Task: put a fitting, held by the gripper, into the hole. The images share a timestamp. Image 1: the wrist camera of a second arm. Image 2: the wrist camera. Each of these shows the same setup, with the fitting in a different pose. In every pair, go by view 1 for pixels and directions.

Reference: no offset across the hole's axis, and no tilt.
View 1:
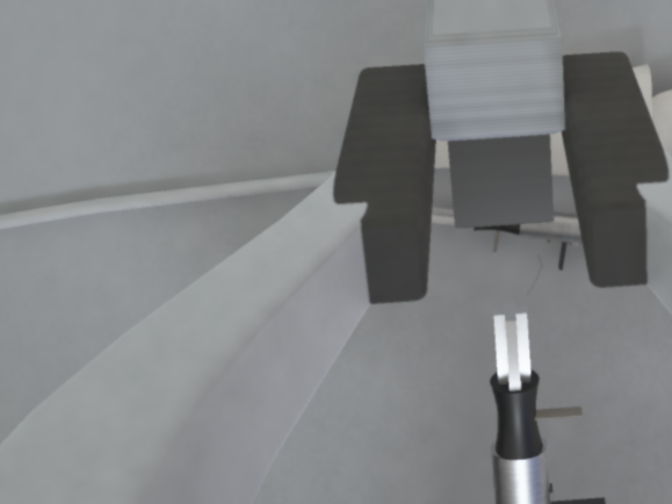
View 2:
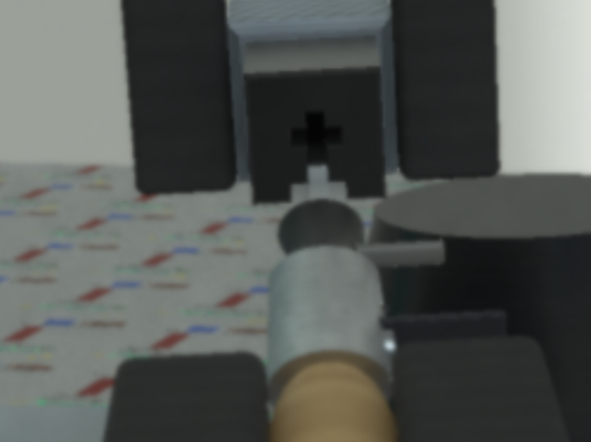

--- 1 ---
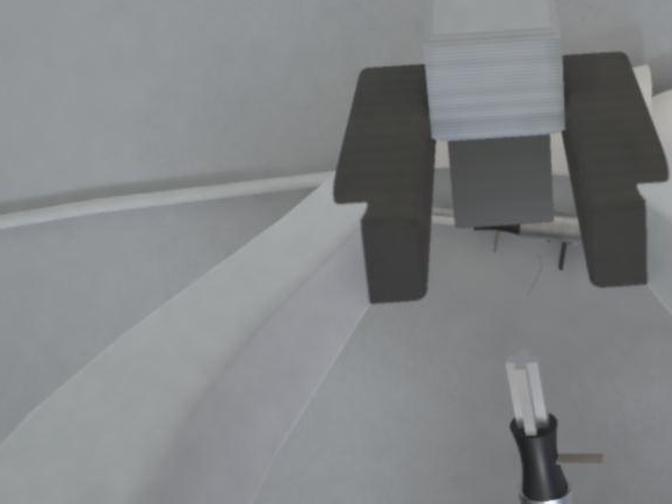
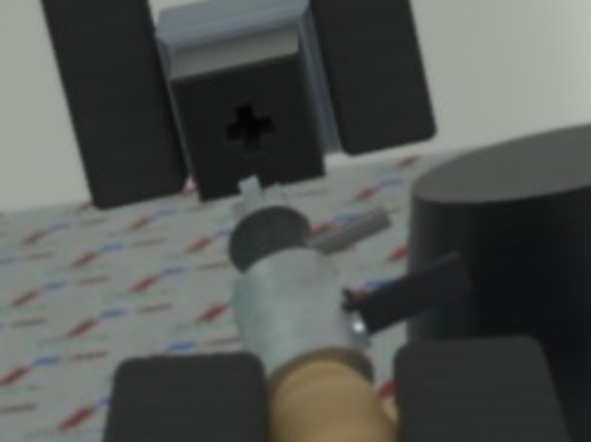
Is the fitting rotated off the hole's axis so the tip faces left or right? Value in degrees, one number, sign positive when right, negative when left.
-5
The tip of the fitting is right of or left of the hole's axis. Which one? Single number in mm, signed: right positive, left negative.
1
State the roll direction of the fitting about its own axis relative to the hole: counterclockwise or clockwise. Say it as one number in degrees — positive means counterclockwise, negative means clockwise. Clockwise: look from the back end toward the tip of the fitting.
12
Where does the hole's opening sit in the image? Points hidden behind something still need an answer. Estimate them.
(503, 201)
